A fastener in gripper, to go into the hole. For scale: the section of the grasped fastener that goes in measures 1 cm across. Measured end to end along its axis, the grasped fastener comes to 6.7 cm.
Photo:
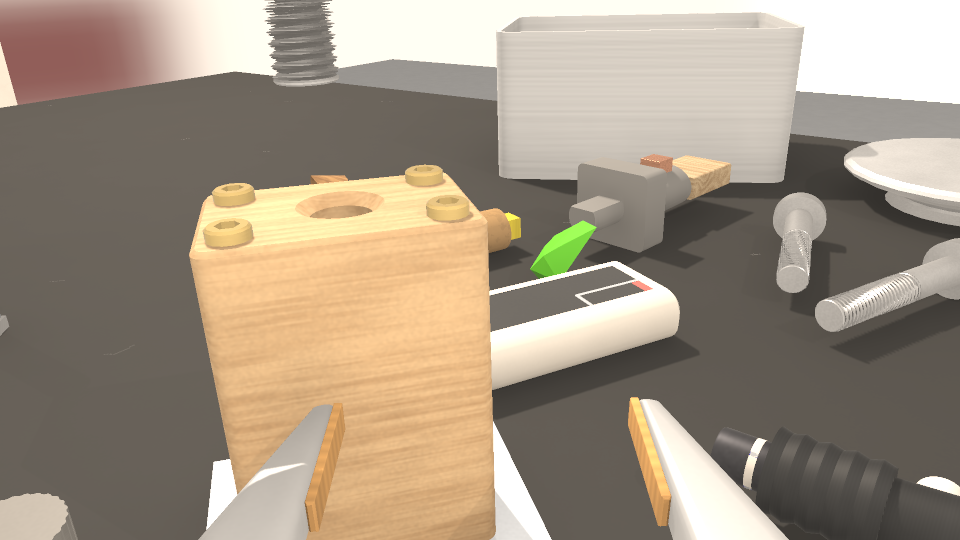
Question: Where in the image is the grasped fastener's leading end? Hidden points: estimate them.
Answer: (306, 81)

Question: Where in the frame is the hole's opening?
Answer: (340, 204)

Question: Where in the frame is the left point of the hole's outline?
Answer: (307, 207)

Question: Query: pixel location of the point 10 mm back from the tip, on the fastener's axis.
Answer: (298, 10)

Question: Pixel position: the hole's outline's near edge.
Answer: (341, 214)

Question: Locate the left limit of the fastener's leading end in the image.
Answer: (273, 83)

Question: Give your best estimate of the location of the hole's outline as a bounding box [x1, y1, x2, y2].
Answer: [307, 194, 372, 214]

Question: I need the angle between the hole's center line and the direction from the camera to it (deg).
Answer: 73°

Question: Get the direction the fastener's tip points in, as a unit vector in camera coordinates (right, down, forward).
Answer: [0.03, 0.92, 0.40]

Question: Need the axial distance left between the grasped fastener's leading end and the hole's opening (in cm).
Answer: 2.1 cm

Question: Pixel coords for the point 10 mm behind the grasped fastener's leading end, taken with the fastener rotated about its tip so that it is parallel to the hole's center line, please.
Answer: (298, 10)

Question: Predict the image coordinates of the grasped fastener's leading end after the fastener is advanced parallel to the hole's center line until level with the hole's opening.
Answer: (322, 212)

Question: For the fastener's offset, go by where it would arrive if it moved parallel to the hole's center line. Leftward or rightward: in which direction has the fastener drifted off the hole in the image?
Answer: Leftward

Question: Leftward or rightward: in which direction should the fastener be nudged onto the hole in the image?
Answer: Rightward

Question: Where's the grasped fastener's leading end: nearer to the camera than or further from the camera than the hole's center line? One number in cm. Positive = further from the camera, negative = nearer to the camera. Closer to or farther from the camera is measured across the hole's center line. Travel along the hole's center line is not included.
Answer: -0.4

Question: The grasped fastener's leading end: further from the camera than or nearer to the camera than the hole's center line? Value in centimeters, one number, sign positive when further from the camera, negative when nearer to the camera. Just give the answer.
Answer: -0.4
